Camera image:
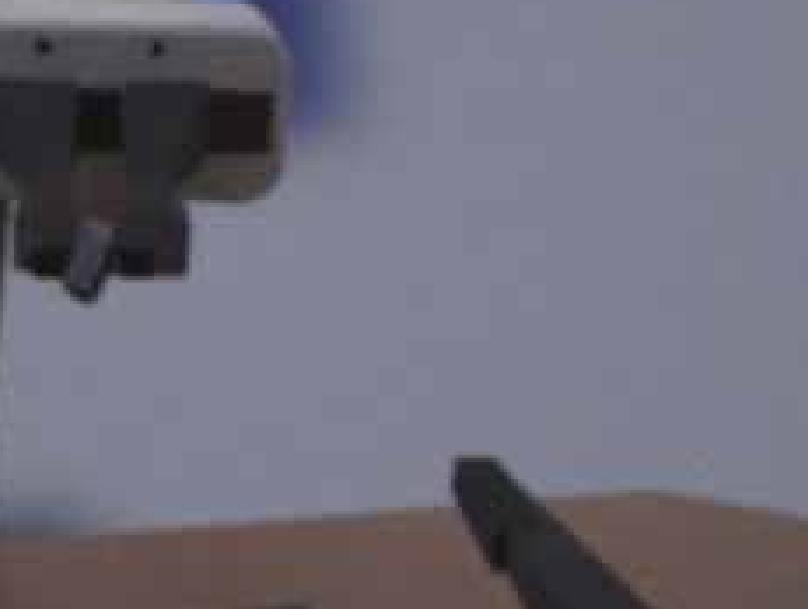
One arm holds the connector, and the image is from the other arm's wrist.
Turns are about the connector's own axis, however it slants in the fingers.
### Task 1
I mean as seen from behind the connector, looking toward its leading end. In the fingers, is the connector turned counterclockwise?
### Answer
yes
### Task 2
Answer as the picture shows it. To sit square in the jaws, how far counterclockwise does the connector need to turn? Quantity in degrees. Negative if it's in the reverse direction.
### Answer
23
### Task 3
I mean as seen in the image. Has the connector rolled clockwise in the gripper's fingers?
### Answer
yes
